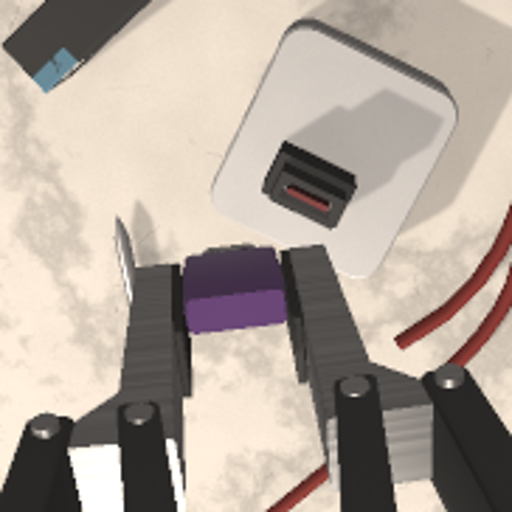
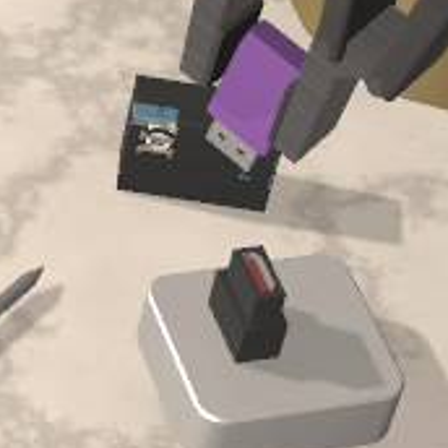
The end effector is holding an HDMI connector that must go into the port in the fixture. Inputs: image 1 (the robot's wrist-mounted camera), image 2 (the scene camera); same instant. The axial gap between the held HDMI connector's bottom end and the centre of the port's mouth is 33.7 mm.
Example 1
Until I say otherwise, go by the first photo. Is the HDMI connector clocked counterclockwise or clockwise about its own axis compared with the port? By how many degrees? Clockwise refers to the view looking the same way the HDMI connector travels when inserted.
Counterclockwise, 32 degrees
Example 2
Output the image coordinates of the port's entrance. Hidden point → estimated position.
[307, 200]
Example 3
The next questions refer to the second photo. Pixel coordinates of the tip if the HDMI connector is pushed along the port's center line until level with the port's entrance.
[207, 240]
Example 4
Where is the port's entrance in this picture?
[259, 271]
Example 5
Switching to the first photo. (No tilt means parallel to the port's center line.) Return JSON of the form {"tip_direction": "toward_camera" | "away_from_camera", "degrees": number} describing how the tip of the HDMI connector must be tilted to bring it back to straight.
{"tip_direction": "toward_camera", "degrees": 5}
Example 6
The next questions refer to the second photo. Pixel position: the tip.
[231, 151]
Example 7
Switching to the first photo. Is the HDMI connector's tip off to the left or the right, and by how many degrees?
The left, 7°
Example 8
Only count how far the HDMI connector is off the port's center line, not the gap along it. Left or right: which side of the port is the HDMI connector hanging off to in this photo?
left
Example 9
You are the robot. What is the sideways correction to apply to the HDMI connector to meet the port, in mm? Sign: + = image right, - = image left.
+15.1 mm
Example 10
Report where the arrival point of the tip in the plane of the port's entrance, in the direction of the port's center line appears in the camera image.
[243, 211]
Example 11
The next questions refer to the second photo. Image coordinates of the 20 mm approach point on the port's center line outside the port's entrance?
[274, 219]
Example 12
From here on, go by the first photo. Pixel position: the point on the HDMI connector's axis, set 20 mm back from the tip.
[232, 281]
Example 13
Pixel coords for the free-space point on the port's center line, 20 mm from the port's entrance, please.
[304, 224]
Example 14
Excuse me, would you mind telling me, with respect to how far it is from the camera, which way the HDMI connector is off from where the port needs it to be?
Too far from the camera
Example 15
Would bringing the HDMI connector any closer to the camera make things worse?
No
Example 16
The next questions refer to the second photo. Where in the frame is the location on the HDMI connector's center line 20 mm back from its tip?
[257, 99]
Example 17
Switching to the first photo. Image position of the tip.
[229, 255]
